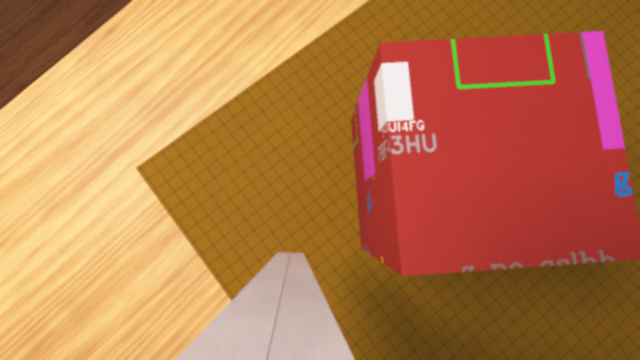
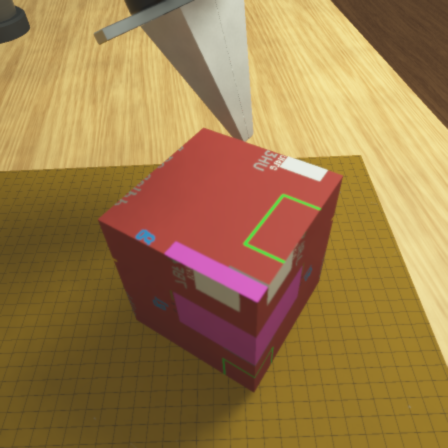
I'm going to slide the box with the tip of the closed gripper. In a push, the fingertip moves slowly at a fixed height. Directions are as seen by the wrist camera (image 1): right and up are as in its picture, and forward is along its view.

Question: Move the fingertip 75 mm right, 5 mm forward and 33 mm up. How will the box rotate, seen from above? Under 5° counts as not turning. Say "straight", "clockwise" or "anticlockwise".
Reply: anticlockwise

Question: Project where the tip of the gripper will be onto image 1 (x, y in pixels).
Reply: [455, 184]
